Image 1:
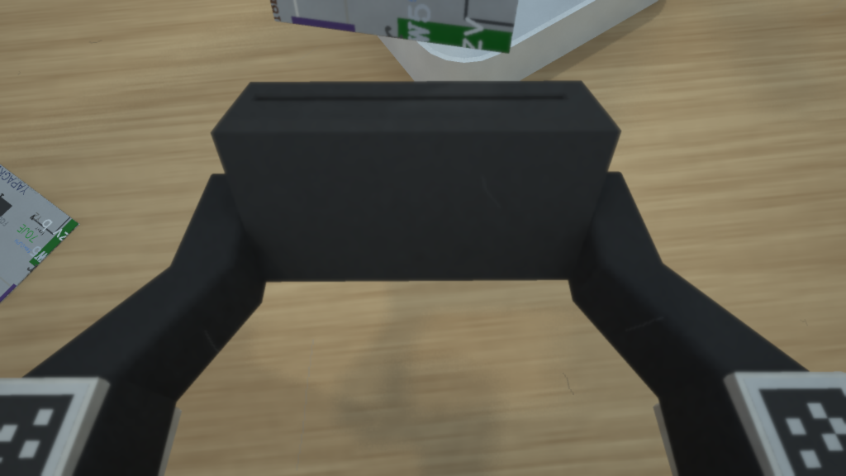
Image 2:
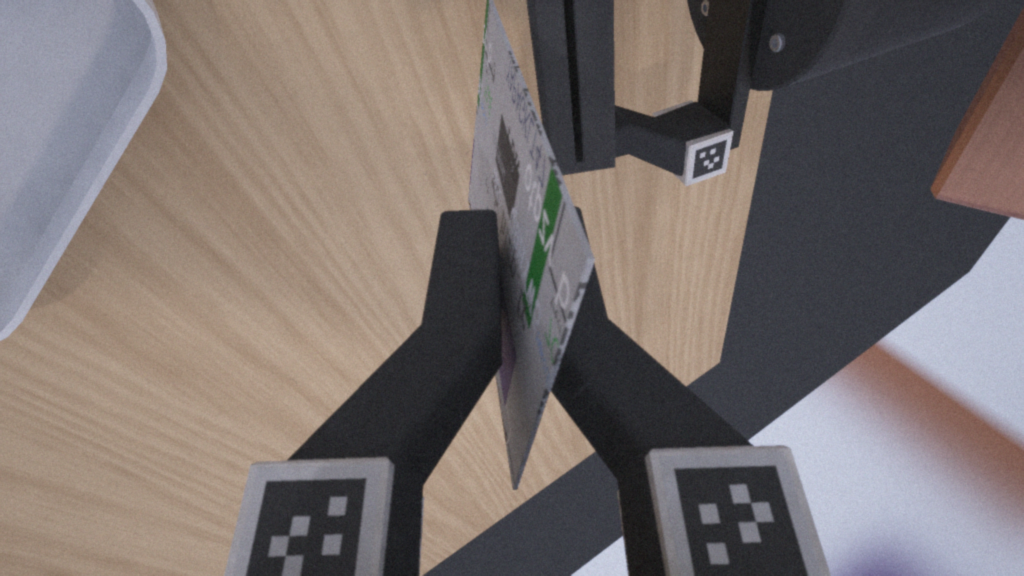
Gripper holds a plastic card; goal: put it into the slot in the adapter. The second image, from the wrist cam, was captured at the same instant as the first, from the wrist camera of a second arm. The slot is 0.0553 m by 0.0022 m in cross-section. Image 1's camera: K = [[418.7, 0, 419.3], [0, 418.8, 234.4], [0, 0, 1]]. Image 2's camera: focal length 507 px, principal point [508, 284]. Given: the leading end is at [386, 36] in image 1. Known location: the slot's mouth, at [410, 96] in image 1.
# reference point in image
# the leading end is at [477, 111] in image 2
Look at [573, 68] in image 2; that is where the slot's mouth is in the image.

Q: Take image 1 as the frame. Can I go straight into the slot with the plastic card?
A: Not yet. Swing the plastic card's rear end 7° away from the camera, pivoting on its leading end. Roll it 17° counterclockwise, as seen from its rear end. Move the plastic card 4.3 mm right and 25.3 mm toward the camera. Then guide it straight in.
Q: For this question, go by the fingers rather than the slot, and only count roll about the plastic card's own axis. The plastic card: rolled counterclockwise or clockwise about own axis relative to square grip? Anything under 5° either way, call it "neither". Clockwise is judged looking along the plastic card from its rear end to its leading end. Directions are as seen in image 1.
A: Clockwise
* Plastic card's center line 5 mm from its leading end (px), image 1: [385, 11]
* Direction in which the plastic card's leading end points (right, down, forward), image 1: [-0.01, 0.67, 0.74]
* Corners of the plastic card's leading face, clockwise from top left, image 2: [486, 1], [490, 2], [471, 195], [468, 195]
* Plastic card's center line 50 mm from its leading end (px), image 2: [505, 237]
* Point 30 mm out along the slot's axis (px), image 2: [590, 132]
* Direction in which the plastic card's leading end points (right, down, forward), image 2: [-0.15, -0.71, 0.69]
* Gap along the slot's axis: 3.3 mm
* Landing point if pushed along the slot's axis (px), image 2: [477, 105]
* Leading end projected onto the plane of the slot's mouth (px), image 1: [387, 51]
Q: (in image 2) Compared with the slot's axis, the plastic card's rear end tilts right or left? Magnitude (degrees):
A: Right, 7°
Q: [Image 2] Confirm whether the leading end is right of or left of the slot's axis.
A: Left
